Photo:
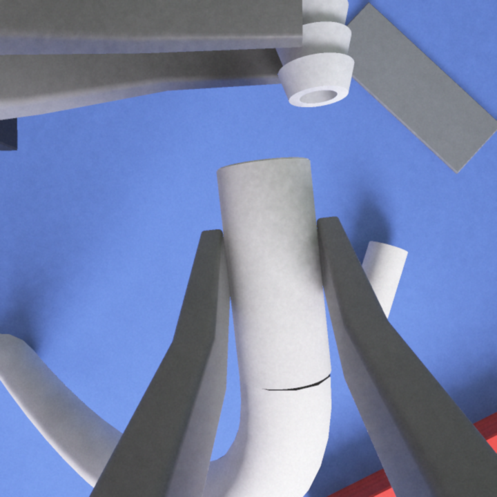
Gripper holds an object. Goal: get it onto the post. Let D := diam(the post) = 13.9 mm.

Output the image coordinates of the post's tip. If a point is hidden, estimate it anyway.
[318, 97]

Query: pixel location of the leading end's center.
[262, 165]

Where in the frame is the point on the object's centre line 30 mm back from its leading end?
[279, 321]

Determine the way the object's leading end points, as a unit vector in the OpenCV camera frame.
[-0.11, -0.99, -0.06]

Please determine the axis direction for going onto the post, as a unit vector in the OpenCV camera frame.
[-0.10, -1.00, 0.01]

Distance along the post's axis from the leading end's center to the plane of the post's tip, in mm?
11.1 mm

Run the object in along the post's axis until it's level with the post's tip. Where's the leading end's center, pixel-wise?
[257, 106]

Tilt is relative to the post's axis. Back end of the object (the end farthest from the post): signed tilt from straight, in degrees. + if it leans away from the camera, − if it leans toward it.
4°

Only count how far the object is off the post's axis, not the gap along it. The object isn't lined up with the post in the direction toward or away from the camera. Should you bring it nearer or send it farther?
Nearer

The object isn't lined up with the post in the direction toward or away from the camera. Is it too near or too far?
Too far

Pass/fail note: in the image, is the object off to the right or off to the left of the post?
Off to the left

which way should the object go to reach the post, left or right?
right
